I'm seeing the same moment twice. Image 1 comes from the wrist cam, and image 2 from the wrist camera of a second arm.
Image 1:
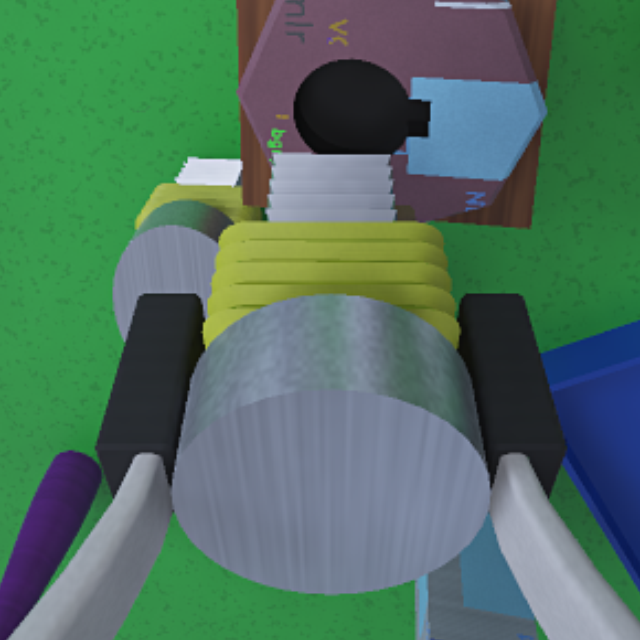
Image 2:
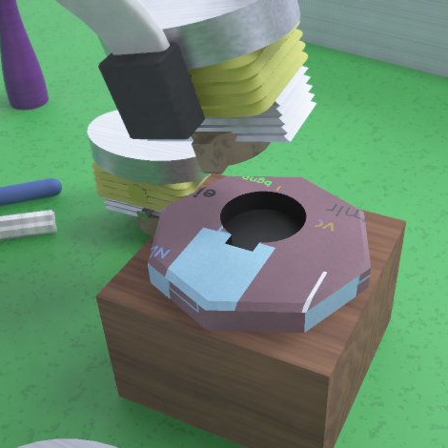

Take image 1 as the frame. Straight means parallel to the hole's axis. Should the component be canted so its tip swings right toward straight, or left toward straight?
Right
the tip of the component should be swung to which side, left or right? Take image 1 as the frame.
right
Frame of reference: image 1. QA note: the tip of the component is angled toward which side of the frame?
Left
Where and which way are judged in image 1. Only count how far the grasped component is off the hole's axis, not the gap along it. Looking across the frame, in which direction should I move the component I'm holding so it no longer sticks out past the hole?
To the right.
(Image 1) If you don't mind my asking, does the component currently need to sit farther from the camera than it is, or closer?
closer
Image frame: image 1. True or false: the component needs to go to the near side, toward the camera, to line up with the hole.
True
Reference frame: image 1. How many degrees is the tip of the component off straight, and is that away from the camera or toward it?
13°, toward the camera
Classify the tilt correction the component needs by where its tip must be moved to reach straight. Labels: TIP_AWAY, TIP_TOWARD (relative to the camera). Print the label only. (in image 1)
TIP_AWAY
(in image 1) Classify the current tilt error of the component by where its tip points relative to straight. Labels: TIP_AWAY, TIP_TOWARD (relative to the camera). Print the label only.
TIP_TOWARD
